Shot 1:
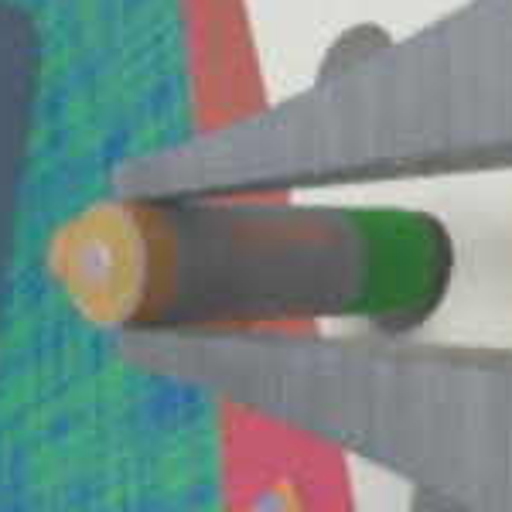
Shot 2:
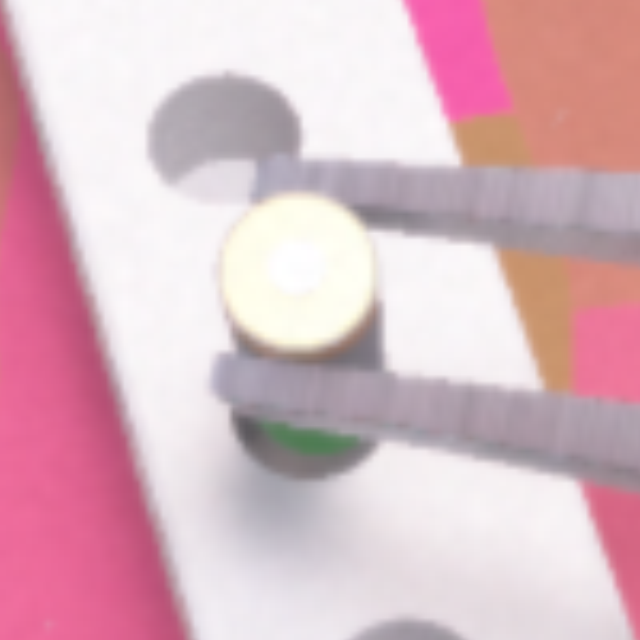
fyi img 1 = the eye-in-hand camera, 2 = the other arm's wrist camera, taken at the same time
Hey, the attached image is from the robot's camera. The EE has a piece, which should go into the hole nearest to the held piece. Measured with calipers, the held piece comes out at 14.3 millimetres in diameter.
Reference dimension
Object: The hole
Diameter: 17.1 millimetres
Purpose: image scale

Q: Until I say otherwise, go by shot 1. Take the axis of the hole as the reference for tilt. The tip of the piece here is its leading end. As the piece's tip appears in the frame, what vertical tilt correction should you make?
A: Tip tilted down

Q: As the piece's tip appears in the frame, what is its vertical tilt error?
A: Tip tilted up

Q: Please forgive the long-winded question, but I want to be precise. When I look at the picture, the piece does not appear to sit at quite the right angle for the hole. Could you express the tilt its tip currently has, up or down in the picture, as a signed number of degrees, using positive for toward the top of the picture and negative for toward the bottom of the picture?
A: +13°

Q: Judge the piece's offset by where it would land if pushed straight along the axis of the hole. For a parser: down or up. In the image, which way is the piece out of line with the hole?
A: up

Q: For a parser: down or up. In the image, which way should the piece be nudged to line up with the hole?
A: down

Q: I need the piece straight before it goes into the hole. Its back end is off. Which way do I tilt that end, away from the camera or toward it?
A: Away from the camera.
